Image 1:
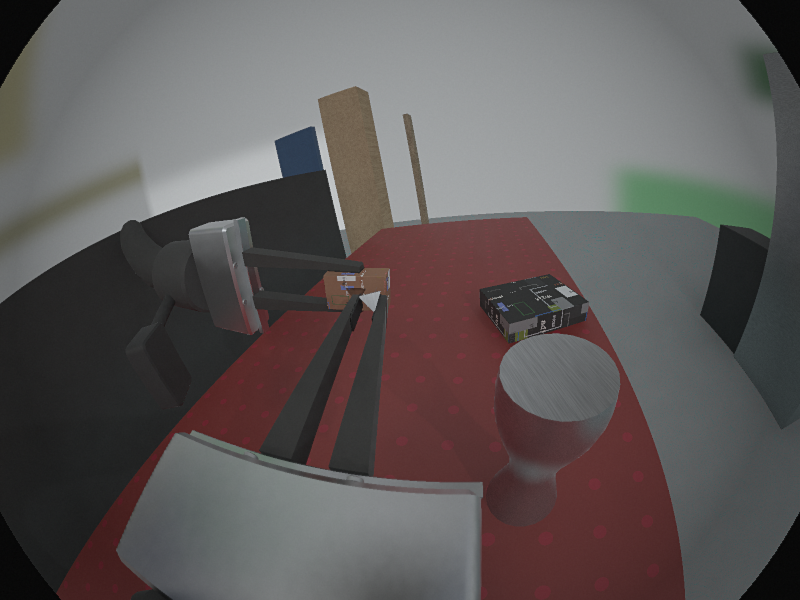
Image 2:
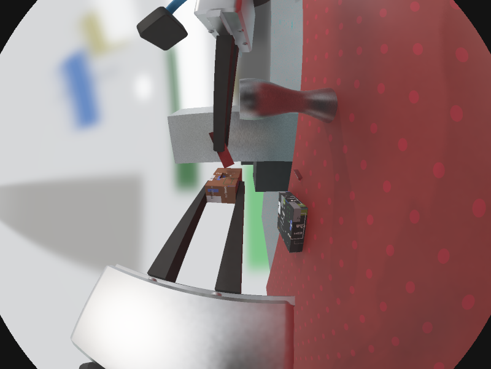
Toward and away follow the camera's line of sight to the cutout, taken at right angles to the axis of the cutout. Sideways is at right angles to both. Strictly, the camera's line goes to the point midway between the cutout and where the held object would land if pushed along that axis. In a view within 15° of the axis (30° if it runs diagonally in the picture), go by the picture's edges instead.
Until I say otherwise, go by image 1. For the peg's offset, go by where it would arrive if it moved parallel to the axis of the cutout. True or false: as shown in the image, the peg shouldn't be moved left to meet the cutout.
False
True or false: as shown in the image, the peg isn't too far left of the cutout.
True
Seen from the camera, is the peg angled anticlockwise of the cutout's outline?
Yes
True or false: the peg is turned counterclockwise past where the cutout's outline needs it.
True
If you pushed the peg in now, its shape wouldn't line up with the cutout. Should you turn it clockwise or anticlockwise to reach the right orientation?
Turn it clockwise.
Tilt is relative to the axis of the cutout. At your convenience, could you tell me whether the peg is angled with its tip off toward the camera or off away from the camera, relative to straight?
Away
